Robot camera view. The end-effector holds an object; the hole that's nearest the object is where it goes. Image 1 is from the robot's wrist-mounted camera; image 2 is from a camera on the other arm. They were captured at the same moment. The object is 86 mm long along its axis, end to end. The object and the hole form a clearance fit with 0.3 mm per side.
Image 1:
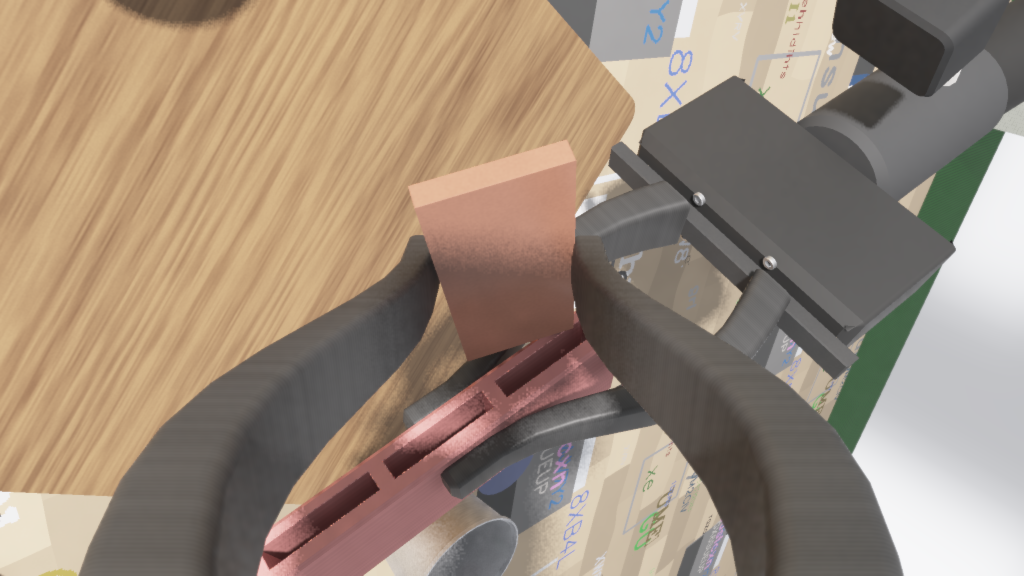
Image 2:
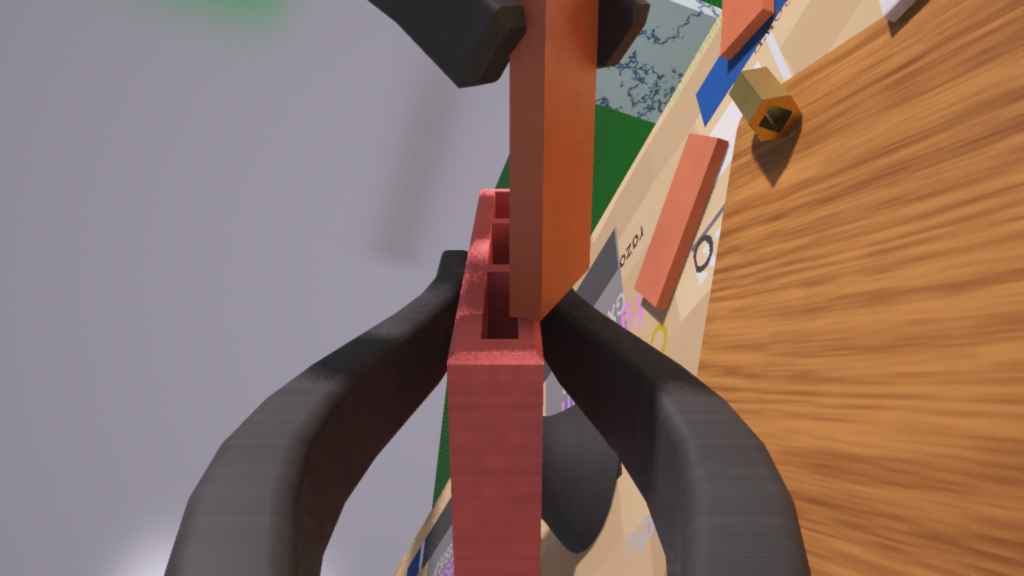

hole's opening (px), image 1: [546, 356]
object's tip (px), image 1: [518, 336]
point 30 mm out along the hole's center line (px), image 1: [547, 312]
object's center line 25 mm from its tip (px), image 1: [512, 302]
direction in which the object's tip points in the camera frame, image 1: [0.07, 0.46, 0.89]
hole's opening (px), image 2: [501, 300]
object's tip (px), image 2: [553, 290]
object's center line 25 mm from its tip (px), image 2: [556, 162]
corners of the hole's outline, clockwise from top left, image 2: [487, 271], [517, 271], [518, 338], [480, 338]
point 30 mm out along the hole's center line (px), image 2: [500, 143]
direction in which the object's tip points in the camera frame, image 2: [0.00, 0.95, 0.30]
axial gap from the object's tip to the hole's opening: 0.9 mm
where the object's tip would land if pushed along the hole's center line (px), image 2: [553, 294]
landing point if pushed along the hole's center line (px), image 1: [518, 338]

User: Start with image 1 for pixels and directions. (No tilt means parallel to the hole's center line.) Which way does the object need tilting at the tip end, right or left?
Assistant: Left

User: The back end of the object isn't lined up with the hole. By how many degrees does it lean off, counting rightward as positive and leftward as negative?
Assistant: -2°

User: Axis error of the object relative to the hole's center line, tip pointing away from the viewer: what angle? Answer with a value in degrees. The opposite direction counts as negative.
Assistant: 2

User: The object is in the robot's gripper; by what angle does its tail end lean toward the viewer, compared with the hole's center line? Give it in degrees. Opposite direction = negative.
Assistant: 2

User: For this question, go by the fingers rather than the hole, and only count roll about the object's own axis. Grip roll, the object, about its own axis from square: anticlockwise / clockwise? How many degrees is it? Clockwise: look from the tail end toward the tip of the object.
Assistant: 17° anticlockwise

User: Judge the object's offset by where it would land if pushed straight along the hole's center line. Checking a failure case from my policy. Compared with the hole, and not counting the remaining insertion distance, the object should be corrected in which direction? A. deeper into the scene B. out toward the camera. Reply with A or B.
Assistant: B

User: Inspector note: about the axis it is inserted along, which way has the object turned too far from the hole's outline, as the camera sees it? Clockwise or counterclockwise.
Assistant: clockwise

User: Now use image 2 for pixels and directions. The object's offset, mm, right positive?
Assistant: 10.2 mm

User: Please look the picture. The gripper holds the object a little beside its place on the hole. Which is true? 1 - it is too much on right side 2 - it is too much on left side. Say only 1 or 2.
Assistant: 1
